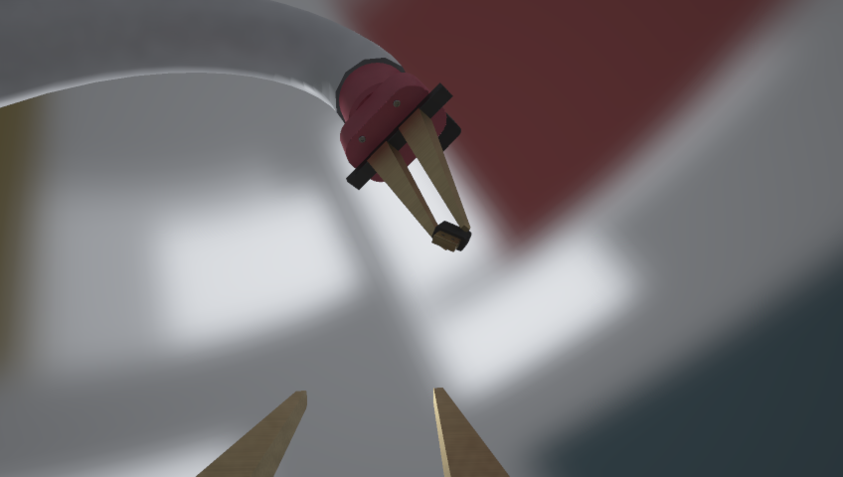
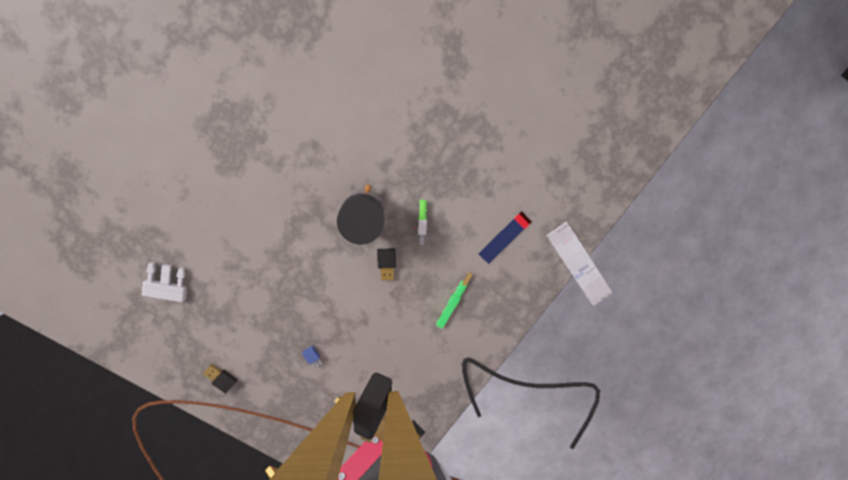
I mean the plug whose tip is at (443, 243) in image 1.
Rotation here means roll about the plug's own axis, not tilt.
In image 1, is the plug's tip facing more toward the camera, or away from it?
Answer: toward
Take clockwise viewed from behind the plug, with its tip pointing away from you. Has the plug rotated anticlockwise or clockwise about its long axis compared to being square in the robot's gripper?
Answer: clockwise
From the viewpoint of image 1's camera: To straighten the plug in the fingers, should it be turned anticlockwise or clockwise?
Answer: clockwise
